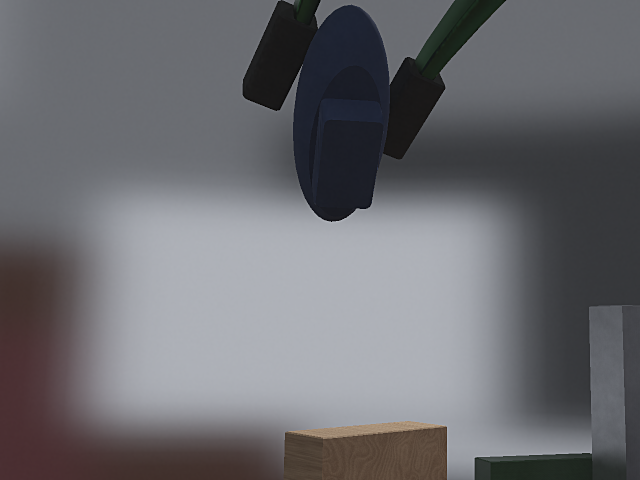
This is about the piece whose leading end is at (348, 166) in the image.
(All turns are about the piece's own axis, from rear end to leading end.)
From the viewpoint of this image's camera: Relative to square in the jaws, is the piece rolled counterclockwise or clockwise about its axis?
Counterclockwise
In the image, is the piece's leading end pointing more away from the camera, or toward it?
Toward
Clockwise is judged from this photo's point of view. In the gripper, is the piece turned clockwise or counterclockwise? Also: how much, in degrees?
Counterclockwise, 20 deg
